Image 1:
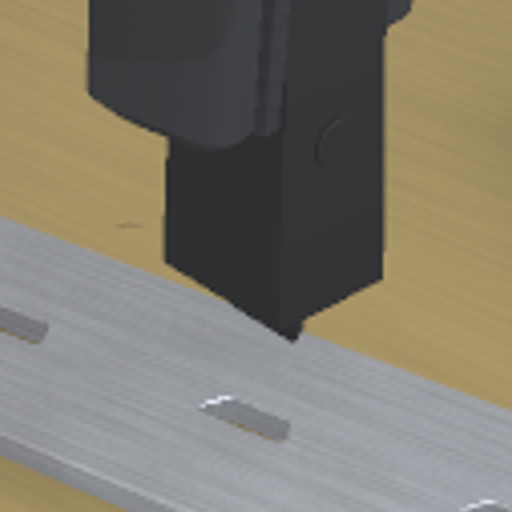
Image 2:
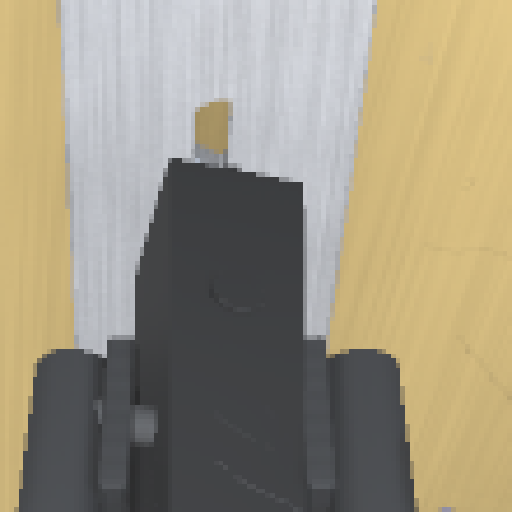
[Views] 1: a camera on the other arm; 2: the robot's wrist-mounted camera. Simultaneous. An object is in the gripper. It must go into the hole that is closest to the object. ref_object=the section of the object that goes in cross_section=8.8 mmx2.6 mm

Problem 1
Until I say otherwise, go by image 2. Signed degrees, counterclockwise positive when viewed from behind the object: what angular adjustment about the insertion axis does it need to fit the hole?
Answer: +12

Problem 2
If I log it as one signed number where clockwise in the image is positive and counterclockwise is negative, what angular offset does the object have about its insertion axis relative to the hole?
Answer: 12°

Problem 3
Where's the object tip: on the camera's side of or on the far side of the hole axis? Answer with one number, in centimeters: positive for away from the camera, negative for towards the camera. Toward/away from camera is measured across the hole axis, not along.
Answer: -0.29

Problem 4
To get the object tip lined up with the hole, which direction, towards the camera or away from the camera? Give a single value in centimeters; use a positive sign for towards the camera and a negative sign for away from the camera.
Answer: -0.29

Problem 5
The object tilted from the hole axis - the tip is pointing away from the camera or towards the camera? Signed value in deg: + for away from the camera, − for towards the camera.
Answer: 1

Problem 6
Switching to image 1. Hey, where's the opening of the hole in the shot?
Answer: [249, 417]

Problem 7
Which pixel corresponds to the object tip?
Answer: [271, 319]

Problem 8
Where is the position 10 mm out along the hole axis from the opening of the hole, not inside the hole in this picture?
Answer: [248, 329]

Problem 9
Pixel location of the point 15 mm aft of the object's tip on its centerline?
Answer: [275, 176]

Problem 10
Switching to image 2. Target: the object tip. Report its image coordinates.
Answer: [217, 193]

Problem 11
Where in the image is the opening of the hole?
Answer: [211, 136]

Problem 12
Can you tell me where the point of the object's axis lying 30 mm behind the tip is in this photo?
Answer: [217, 419]

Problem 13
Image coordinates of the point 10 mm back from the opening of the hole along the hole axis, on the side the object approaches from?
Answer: [211, 198]

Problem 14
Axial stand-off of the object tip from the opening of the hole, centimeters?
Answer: 1.24 cm

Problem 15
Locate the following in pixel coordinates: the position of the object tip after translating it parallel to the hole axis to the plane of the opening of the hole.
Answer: [217, 114]

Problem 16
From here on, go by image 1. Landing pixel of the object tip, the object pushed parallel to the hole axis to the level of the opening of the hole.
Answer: [271, 429]

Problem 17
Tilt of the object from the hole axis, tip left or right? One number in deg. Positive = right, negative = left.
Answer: -1
